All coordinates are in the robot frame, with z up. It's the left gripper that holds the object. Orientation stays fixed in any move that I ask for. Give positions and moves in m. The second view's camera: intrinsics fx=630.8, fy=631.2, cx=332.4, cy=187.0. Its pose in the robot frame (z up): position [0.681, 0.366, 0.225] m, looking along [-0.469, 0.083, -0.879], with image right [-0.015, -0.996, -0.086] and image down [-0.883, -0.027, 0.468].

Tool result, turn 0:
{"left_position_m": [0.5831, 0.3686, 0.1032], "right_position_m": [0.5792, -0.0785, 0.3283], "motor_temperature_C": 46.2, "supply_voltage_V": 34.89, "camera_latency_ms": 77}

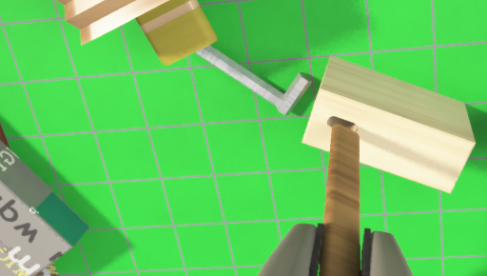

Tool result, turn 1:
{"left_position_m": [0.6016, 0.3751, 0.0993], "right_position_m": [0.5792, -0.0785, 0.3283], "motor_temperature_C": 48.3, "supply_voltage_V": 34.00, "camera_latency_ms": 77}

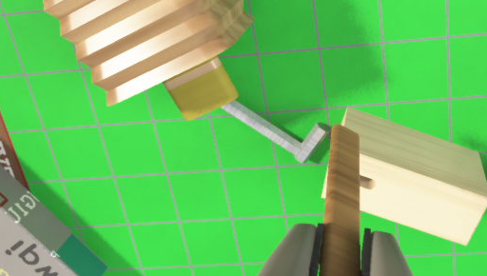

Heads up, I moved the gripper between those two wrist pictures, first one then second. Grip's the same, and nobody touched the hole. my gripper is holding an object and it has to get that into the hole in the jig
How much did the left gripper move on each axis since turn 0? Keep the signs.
[0.0185, 0.0065, -0.0039]
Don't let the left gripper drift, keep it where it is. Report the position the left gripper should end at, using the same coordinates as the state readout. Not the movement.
[0.6016, 0.3751, 0.0993]
